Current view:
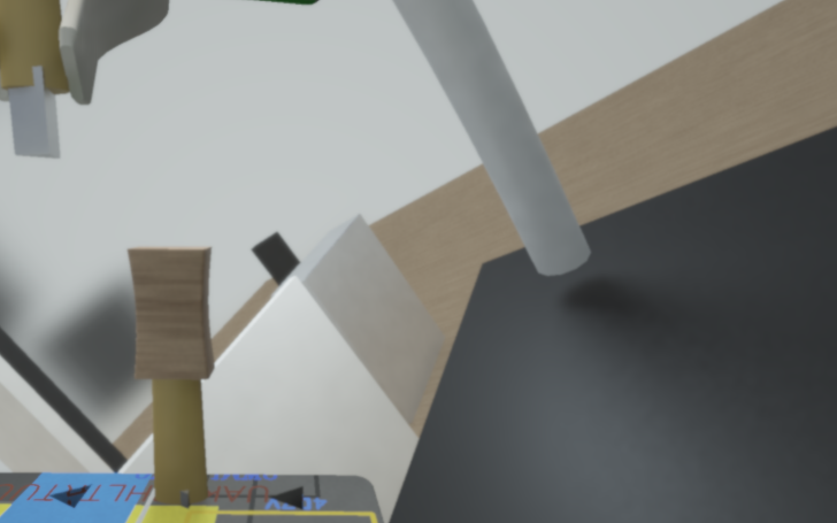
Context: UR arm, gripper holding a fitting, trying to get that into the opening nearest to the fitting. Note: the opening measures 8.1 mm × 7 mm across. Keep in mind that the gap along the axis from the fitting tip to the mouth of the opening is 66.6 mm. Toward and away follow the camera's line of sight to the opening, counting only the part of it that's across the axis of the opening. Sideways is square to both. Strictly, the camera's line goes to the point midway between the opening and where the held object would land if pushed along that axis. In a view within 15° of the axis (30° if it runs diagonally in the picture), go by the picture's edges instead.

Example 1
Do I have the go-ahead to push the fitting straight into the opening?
No. Turn the fitting 13° clockwise, as seen from its rear end. Then push it straight in.
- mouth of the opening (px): x=71, y=495
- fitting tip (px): x=41, y=156
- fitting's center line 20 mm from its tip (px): x=31, y=34
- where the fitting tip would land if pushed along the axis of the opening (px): x=71, y=495
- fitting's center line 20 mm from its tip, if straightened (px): x=31, y=34
